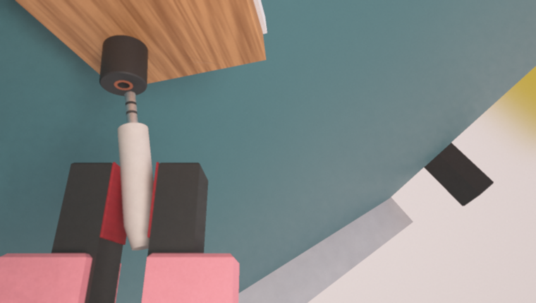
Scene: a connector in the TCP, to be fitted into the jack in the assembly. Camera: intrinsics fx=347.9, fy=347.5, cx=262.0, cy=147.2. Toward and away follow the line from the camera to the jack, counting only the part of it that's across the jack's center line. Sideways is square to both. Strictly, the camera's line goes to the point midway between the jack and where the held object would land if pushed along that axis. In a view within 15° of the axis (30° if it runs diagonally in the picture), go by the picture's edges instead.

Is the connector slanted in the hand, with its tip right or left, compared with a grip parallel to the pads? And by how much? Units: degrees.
left, 12°
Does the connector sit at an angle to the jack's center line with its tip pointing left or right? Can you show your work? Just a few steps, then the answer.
Tip at (129, 93)
50 mm back along its center line: (142, 239)
If it were straight, that would be at (121, 242)
The difference has a component of 20.2 px right
At about 3.69 px/mm, that's 20.2 / 3.69 = 5.5 mm
Its tail end leans asin(5.5 / 50) = 6° that way, so its tip points left
Final answer: left
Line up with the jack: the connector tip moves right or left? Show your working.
Tip at (129, 93), jack at (123, 85)
Gap along the axis ≈ 2.4 mm
Pushed straight in, it lands at (130, 87)
Its miss has a component of 6.8 px right
Scale that way ≈ 3.15 px/mm
Offset = 6.8 / 3.15 = 2.2 mm
Final answer: left
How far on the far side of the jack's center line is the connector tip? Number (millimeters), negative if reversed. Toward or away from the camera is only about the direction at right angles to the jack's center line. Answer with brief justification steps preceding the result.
Tip at (129, 93), jack at (123, 85)
Gap along the axis ≈ 2.4 mm
Pushed straight in, it lands at (130, 87)
Its miss has a component of 1.1 px farther from the camera
Scale that way ≈ 1.56 px/mm
Offset = 1.1 / 1.56 = 0.7 mm
Final answer: +0.7
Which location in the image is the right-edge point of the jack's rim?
(129, 86)
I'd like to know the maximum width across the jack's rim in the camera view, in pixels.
13 px
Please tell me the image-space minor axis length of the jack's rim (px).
6 px
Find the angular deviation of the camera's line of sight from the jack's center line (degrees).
58°
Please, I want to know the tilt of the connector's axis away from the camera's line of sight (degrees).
57°
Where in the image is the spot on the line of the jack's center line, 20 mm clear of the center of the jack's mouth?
(120, 138)
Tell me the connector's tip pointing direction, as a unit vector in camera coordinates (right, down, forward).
[-0.21, -0.91, 0.37]
